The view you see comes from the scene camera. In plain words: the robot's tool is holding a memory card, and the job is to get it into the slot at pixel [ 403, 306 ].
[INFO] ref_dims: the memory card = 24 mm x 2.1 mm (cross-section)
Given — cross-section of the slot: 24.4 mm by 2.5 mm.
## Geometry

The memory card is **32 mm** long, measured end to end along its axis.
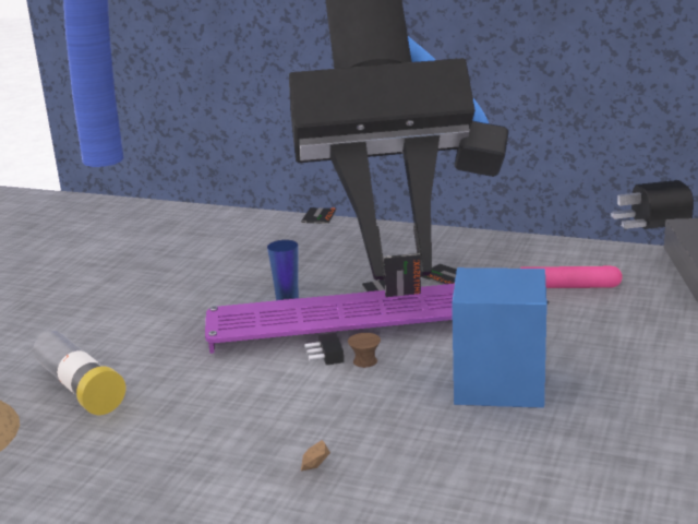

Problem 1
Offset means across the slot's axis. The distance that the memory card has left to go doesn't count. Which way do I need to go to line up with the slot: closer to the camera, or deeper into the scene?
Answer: Closer to the camera.
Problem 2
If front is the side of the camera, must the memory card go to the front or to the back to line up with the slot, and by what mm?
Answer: To the front, 4 mm.
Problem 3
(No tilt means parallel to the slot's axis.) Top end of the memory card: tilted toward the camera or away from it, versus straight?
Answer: Toward
